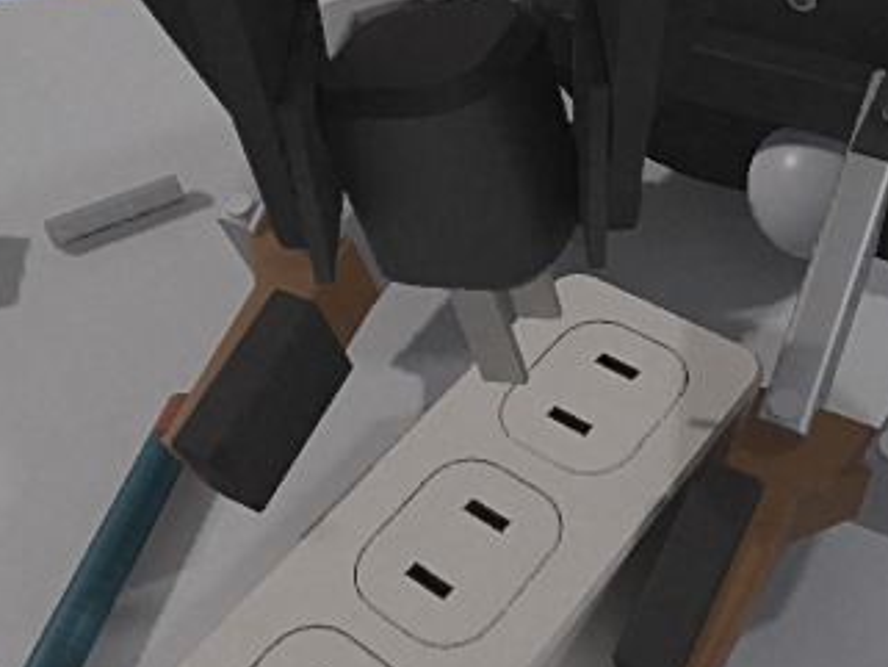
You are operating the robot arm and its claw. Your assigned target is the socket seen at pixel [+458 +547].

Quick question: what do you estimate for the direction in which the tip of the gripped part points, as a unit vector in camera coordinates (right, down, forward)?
[0.28, 0.71, 0.65]
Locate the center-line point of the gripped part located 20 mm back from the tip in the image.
[483, 231]
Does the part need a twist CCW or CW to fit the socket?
It needs a 16° twist CW.
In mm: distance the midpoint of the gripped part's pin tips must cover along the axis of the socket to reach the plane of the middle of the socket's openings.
19.3 mm
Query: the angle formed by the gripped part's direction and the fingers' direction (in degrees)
13
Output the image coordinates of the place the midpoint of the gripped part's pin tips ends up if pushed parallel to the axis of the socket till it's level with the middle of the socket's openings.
[536, 433]
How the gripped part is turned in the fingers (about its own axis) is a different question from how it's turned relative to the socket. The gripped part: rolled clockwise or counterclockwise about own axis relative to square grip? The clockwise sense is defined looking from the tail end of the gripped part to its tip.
clockwise
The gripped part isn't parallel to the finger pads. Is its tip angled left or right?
right
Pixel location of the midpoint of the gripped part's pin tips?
[524, 348]
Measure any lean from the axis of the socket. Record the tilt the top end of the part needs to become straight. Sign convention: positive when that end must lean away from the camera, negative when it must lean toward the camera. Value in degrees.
-9°
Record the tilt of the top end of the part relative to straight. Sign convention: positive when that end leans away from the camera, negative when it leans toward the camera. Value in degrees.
9°
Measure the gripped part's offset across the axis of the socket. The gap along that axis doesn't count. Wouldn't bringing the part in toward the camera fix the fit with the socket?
Yes
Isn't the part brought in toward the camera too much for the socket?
No
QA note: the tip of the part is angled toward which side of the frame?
Right
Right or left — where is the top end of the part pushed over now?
It is pushed over to the left.
